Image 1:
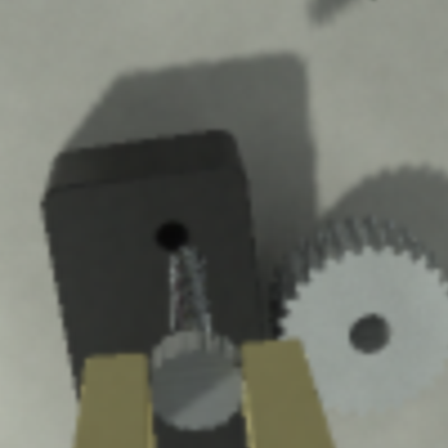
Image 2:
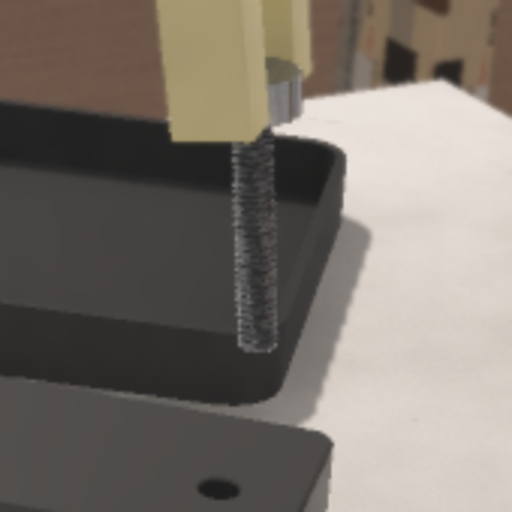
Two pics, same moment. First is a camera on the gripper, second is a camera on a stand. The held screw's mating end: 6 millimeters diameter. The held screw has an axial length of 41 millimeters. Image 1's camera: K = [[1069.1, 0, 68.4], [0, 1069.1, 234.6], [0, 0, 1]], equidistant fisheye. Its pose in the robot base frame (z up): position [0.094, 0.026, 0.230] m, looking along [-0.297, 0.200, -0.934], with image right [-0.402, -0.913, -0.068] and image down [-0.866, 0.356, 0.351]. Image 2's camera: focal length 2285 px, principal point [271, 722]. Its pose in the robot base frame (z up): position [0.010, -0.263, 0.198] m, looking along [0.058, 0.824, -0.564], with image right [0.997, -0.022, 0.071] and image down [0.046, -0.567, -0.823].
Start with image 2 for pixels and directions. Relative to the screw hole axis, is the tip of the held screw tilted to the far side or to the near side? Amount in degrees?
2° to the near side
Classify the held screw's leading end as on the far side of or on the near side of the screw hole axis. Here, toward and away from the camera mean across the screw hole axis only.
Near side
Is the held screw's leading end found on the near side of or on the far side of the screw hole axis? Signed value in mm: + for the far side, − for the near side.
-3.6
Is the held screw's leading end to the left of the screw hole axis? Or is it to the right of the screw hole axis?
Right
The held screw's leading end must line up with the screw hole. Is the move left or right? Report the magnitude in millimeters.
4.3 mm left
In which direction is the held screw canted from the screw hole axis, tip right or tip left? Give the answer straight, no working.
Right
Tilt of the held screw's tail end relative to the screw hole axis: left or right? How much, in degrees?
5° left
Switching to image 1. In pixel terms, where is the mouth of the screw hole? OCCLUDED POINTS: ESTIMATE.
[172, 237]
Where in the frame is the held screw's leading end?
[186, 261]
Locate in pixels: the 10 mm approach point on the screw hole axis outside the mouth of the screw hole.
[173, 255]
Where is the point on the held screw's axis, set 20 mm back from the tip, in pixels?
[191, 319]
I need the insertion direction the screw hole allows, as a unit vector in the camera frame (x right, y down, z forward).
[0.07, -0.35, 0.93]
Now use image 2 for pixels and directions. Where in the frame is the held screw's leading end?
[258, 344]
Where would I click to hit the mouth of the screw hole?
[219, 488]
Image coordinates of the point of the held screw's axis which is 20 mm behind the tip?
[254, 214]
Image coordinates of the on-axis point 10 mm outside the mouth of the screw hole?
[223, 430]
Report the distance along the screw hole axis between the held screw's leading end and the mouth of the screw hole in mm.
26.4 mm
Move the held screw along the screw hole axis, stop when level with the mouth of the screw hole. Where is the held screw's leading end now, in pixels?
[246, 501]
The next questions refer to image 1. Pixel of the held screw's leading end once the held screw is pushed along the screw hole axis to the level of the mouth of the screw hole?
[182, 212]
